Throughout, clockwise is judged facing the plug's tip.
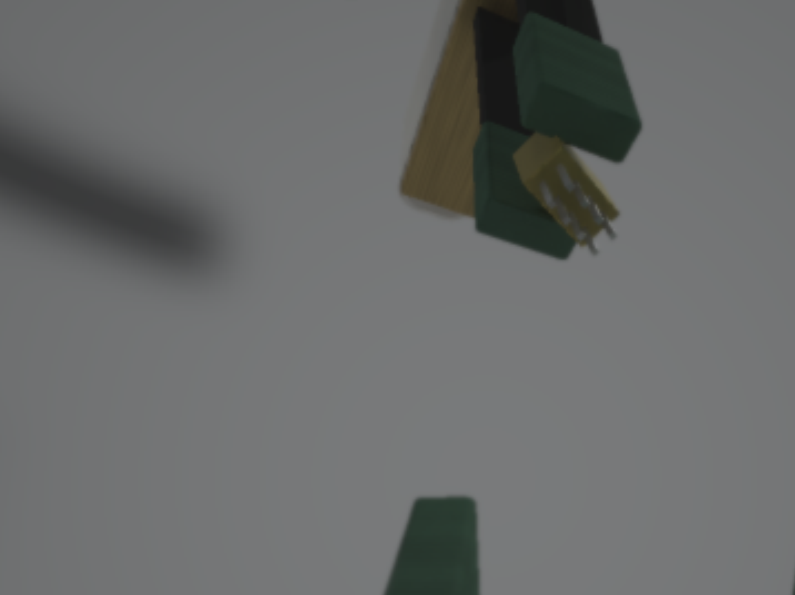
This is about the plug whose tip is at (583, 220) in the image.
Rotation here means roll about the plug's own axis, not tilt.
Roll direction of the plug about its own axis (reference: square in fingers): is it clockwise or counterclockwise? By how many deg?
clockwise, 25°

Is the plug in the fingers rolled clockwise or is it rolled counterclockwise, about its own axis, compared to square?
clockwise
